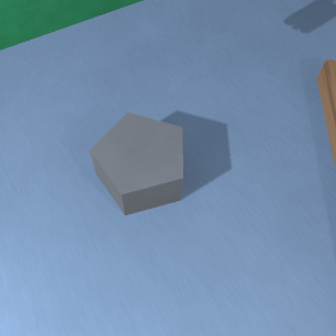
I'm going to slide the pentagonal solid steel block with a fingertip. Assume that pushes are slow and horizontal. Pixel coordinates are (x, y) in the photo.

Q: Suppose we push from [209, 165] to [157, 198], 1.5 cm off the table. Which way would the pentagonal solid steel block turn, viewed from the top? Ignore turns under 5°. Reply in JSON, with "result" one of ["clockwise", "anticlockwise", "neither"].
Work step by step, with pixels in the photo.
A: In the photo, it goes mostly left.
The center of mass is at [141, 163].
The push's line passes below the center of mass.
Pushing left, below the center of mass, turns it clockwise.
Answer: {"result": "clockwise"}
